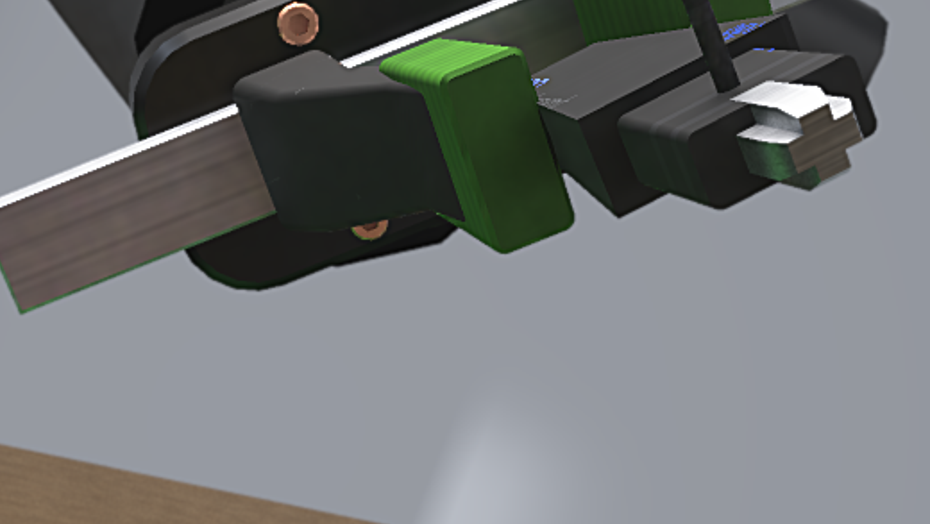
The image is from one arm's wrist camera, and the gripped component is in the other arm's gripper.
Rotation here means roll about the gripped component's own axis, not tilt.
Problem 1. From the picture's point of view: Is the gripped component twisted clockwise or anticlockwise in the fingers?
anticlockwise
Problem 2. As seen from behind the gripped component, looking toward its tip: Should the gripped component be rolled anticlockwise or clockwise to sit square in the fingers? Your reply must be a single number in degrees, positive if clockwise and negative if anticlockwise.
-5
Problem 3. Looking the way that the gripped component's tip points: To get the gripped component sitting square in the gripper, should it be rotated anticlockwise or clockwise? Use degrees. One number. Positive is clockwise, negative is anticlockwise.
-5
